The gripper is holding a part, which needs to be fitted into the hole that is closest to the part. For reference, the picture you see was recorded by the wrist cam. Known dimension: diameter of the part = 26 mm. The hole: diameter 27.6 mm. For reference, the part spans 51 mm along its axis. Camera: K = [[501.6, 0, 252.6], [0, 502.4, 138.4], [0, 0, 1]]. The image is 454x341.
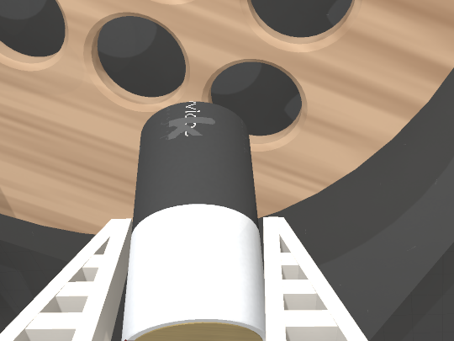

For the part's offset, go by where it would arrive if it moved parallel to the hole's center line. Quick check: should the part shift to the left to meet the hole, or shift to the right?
It should shift to the right.

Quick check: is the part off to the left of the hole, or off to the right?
It's off to the left.

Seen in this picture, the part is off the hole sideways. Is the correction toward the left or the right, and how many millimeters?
Toward the right, 12 mm

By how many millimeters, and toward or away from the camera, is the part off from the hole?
2 mm toward the camera.

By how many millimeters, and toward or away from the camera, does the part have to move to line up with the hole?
2 mm away from the camera.

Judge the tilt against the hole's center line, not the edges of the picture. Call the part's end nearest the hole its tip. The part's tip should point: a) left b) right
b

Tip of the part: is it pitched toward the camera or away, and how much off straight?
Toward, 10°

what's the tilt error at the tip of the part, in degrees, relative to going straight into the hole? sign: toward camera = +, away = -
+10°
